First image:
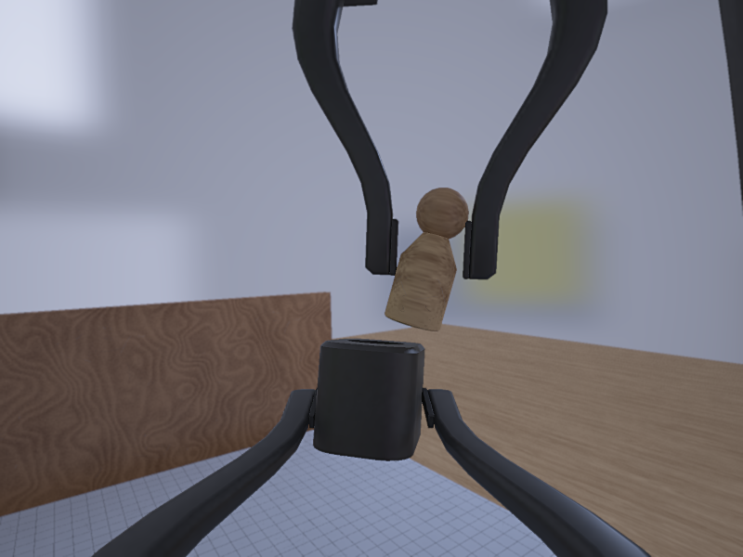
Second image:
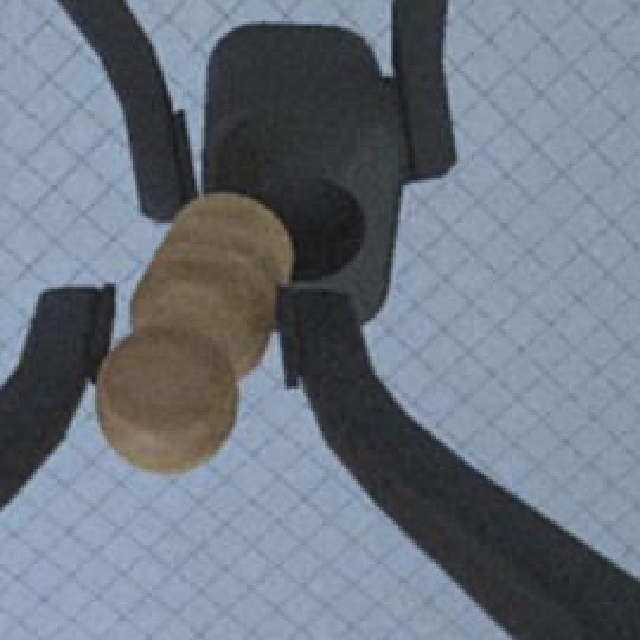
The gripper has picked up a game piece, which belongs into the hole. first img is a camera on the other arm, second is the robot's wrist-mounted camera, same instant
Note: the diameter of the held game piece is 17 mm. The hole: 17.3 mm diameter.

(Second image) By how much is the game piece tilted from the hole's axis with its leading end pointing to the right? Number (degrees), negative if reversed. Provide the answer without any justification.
+12

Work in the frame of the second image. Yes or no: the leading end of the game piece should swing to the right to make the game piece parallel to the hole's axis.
no

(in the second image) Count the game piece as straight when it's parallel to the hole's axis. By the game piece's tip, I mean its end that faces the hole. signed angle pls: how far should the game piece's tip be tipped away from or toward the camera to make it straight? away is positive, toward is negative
-8°

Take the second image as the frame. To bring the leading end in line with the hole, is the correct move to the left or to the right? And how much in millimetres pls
right, 10.2 mm

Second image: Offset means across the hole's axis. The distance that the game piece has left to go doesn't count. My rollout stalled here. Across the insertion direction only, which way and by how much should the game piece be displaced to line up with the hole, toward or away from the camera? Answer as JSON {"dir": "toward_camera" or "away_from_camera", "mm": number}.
{"dir": "away_from_camera", "mm": 2.1}
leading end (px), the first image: (411, 323)
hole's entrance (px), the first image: (375, 342)
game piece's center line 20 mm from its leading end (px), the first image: (429, 257)
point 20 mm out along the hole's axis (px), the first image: (380, 276)
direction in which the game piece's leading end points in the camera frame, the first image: [-0.26, 0.96, 0.05]
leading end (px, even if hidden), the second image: (229, 250)
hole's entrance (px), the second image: (303, 230)
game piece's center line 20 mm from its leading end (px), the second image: (195, 330)
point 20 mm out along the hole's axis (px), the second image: (317, 321)
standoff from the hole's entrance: 6.4 mm
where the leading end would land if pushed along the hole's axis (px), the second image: (228, 223)
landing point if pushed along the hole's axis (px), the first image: (410, 344)

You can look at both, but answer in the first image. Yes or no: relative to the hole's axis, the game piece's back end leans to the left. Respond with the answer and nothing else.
no

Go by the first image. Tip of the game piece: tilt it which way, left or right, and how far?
12° to the right
